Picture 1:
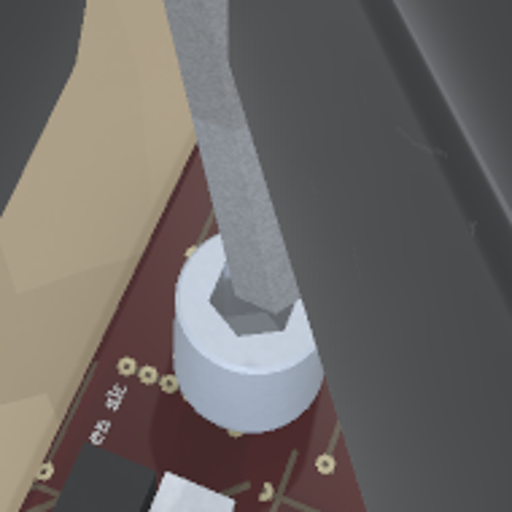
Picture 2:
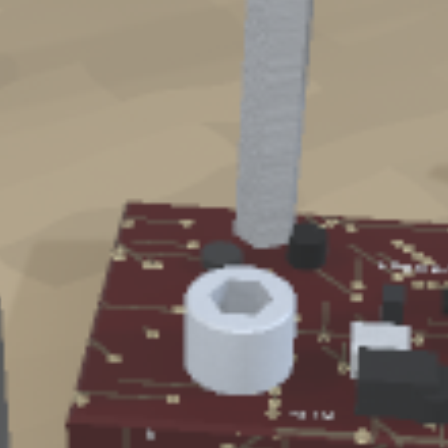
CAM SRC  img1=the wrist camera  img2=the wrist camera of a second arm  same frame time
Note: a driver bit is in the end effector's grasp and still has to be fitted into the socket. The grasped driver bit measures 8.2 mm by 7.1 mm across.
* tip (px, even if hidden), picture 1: (275, 274)
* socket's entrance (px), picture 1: (254, 295)
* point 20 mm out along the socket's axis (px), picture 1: (265, 169)
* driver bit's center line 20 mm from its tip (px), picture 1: (244, 133)
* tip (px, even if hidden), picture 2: (264, 230)
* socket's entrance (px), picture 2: (241, 296)
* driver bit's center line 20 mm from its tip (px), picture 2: (272, 115)
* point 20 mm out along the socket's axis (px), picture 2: (245, 170)
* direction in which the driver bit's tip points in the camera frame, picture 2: [-0.09, 0.70, 0.71]
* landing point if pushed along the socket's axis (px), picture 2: (262, 287)
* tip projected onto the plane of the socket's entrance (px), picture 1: (270, 330)
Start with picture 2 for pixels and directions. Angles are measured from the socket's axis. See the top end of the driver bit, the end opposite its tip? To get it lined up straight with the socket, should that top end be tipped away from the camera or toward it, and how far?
Away from the camera, 10.6 degrees.
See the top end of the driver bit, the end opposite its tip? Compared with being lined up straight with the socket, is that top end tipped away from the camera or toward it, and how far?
Toward the camera, 10.6 degrees.
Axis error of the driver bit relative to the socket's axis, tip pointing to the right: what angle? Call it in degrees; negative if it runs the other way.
-1.1
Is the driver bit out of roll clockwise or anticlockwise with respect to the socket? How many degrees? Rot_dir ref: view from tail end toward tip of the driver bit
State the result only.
21.4° anticlockwise
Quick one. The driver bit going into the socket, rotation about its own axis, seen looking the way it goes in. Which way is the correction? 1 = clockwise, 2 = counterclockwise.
1
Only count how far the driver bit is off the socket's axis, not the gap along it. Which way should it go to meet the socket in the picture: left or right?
Left
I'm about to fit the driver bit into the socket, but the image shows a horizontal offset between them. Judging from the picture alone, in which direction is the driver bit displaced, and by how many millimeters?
Right, 3 mm.
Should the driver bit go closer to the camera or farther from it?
Closer
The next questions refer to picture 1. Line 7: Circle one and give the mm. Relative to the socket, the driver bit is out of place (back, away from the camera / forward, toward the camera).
Forward, toward the camera, 3 mm
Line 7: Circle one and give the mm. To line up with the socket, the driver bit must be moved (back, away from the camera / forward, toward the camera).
Back, away from the camera, 3 mm
